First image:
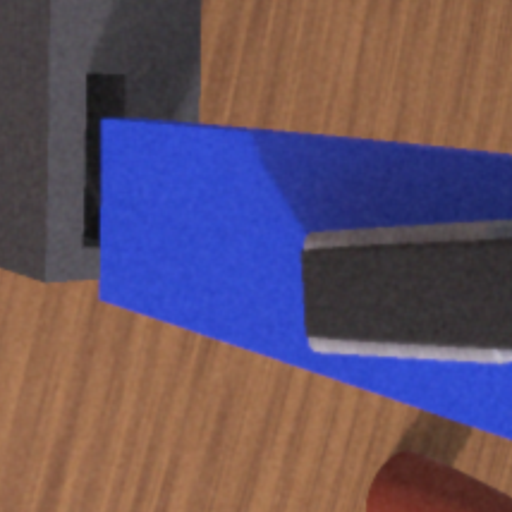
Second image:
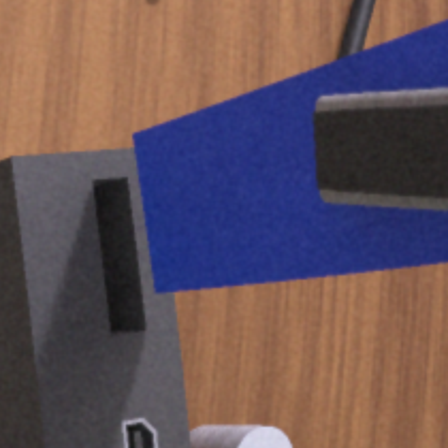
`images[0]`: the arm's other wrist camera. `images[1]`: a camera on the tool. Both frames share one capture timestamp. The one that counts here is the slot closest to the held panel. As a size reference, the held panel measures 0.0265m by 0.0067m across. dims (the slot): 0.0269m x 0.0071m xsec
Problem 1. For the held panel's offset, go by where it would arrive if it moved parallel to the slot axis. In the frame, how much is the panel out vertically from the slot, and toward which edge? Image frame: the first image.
6.8 mm, toward the bottom edge

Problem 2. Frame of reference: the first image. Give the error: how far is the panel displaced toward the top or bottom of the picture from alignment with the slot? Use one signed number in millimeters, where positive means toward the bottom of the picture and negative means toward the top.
+6.8 mm

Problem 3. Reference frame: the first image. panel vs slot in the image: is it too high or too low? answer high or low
low

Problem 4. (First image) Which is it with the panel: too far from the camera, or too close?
Too close to the camera, 2.1 mm.

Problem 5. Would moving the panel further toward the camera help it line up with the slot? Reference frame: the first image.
No
